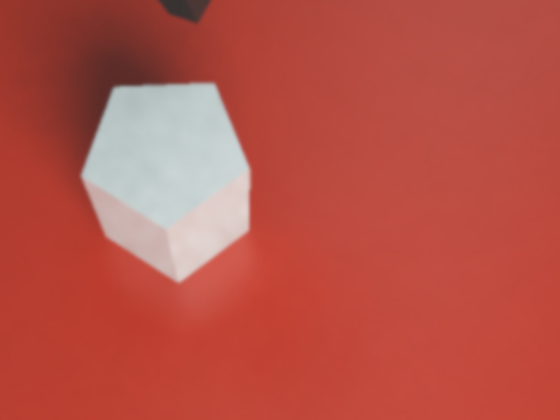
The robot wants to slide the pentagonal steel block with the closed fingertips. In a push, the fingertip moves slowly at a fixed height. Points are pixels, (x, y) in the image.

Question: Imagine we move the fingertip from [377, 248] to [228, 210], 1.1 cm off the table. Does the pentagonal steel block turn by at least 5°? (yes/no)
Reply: no
